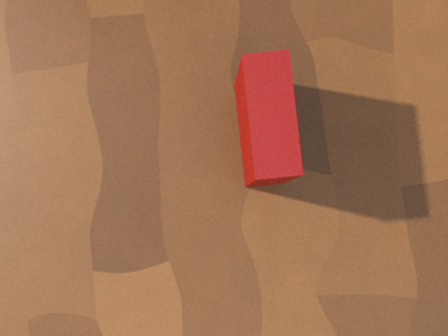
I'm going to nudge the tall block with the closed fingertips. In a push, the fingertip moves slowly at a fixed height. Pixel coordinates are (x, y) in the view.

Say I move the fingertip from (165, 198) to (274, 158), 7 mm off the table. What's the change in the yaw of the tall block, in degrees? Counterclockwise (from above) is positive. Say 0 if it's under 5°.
39

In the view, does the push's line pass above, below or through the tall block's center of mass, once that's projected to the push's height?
Below it
